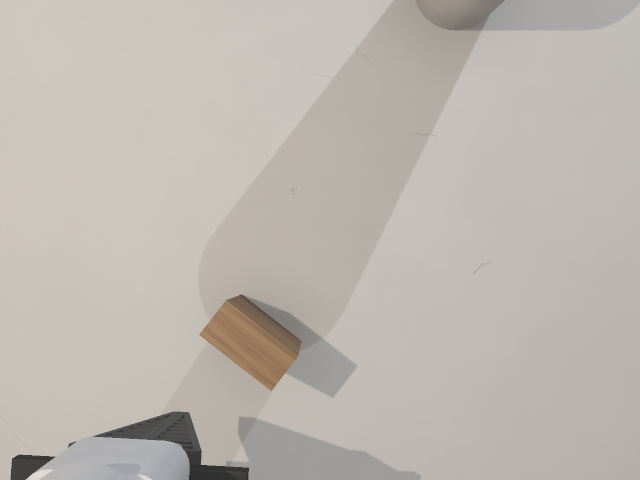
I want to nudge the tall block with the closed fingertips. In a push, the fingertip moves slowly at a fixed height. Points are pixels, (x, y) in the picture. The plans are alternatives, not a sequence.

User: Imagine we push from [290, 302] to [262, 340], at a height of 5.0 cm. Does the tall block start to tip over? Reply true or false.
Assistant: true

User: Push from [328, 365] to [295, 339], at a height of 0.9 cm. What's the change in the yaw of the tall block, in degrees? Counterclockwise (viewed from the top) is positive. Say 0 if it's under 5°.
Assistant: 18
